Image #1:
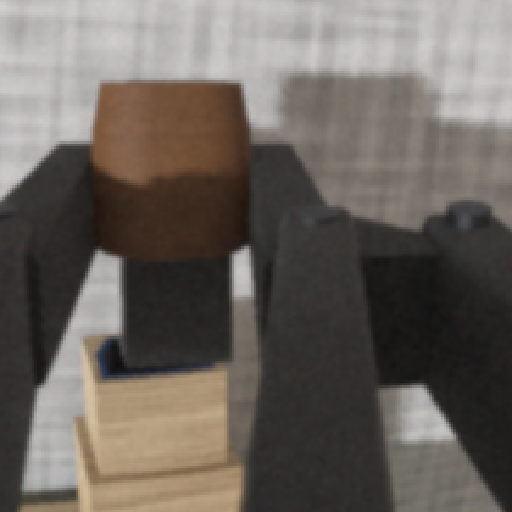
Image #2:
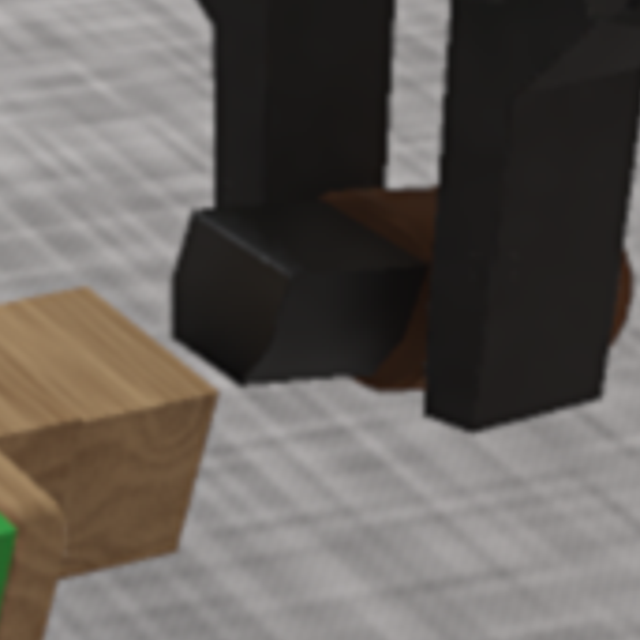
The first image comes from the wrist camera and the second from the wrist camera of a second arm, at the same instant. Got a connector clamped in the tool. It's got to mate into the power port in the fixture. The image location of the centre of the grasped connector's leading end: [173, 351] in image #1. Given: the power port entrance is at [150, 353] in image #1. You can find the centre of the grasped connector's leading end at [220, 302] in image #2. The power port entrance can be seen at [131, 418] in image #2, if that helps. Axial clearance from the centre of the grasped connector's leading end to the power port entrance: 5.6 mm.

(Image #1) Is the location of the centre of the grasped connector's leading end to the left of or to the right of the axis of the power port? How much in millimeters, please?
3 mm right
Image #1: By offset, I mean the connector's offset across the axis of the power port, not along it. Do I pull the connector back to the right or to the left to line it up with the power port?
left
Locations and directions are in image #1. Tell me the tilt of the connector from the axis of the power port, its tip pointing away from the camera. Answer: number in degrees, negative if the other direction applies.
-7
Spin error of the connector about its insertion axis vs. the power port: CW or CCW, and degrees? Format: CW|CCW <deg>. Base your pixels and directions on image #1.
CW 4
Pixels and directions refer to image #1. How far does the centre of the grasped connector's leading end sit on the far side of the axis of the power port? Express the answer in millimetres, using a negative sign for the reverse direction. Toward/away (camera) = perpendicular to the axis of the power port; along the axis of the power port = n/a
-11
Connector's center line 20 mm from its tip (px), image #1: [171, 210]
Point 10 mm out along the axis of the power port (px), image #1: [148, 293]
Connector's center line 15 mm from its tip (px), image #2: [357, 292]
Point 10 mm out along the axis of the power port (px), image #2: [224, 397]
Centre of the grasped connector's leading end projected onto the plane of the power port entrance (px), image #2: [166, 314]
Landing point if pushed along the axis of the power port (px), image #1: [173, 387]
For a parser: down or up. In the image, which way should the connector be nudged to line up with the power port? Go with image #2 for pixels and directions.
down
